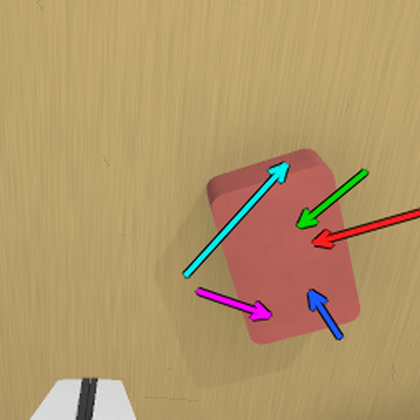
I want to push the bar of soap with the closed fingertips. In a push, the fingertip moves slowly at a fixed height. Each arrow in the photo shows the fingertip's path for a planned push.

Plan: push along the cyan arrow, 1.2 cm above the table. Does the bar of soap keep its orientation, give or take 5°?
No
